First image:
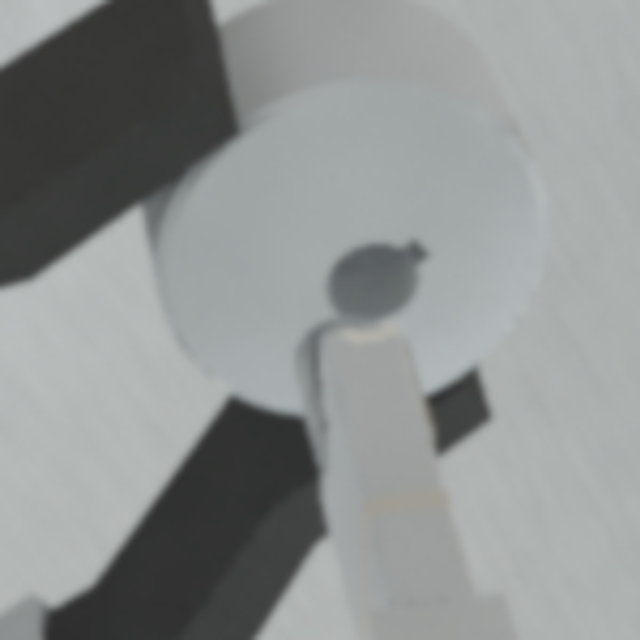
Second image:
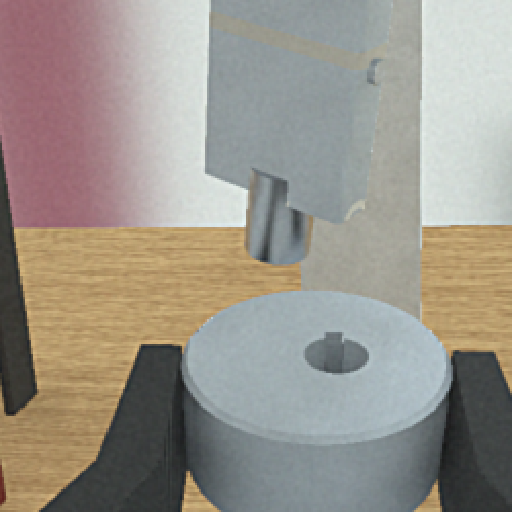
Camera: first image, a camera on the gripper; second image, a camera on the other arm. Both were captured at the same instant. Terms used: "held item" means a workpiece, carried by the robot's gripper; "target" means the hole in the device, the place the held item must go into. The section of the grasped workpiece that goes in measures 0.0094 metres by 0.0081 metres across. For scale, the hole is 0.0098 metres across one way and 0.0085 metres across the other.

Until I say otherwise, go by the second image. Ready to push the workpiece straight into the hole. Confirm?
Not yet. Tilt the workpiece's back end 3.8 degrees left and 2.2 degrees farther from the camera, pivoting on its tip. Twist it 35.6 degrees counterclockwise, as seen from its back end. Shift the workpiece 7.8 mm right and 1.7 mm farther from the camera. Then slide it straight in.
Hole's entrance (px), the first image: [372, 283]
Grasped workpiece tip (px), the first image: [341, 352]
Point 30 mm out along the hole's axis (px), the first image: [442, 507]
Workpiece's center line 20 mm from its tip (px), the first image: [388, 531]
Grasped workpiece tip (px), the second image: [277, 248]
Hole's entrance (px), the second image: [336, 354]
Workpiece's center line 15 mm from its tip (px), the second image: [287, 132]
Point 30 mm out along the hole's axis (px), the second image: [347, 136]
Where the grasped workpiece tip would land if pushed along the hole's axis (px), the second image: [276, 360]
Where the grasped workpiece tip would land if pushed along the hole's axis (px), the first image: [308, 237]
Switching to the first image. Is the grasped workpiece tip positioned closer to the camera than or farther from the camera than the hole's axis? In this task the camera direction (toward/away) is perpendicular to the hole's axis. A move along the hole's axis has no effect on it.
Closer
